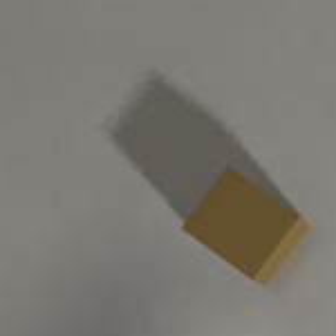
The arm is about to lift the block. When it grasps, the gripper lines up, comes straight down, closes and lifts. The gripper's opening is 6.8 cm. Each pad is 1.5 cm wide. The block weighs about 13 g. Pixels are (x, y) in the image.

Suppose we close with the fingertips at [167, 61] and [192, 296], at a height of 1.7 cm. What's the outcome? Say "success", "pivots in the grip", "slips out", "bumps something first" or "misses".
slips out
